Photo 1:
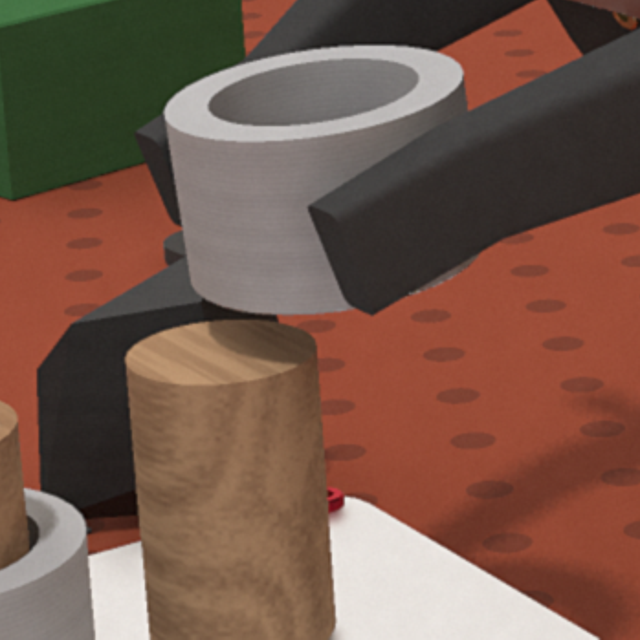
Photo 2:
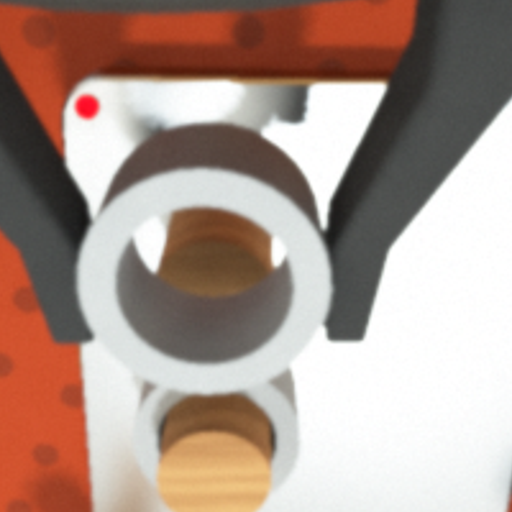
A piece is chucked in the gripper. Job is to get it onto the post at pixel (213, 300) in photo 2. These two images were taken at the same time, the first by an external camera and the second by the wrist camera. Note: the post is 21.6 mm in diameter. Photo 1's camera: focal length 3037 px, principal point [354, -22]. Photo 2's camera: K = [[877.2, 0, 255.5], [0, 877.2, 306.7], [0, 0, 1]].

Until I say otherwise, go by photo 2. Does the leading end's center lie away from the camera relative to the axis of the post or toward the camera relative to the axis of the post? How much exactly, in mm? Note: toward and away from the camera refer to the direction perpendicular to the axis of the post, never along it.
toward, 15.7 mm
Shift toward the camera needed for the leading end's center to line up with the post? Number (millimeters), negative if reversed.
-15.7
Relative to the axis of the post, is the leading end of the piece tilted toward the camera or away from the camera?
toward
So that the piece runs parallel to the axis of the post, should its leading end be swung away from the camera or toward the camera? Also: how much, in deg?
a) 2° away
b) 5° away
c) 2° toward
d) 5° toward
b
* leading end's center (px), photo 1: [337, 259]
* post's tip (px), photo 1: [221, 351]
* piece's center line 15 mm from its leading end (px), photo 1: [319, 135]
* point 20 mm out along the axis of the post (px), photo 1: [207, 181]
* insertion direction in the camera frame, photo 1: [0.06, 0.97, 0.22]
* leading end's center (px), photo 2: [211, 227]
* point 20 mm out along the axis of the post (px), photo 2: [207, 355]
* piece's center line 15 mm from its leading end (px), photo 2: [206, 271]
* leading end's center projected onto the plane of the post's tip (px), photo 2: [213, 212]
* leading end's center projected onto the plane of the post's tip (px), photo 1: [342, 321]
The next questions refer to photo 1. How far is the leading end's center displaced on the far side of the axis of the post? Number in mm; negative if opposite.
+7.2
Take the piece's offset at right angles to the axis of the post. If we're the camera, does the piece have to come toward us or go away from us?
toward us
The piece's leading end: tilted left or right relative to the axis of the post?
right
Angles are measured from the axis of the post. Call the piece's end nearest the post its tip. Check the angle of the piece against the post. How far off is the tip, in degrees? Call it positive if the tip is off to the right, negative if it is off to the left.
+4°
